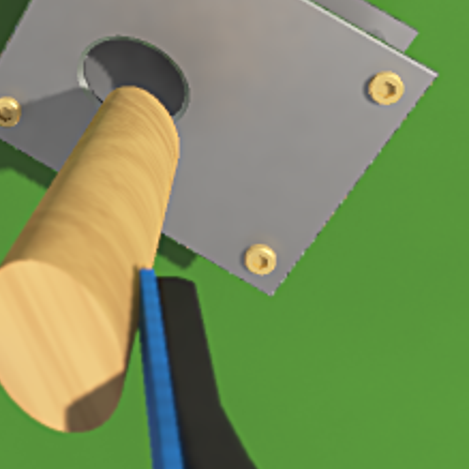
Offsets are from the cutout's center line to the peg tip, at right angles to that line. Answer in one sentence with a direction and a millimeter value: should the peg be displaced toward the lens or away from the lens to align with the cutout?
It should be displaced 2 mm toward the lens.
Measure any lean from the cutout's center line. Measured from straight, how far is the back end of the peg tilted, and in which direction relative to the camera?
9°, toward the camera
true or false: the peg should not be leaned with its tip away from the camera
true
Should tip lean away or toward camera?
toward
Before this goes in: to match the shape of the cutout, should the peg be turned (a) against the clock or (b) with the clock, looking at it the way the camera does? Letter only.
a
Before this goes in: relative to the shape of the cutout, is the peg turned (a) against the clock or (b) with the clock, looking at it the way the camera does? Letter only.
b
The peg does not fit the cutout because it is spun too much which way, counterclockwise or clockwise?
clockwise
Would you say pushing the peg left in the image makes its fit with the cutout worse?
No
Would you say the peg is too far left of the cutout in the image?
No
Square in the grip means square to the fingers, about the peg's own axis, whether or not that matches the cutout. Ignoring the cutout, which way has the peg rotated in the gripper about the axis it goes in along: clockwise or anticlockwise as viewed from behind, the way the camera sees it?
anticlockwise
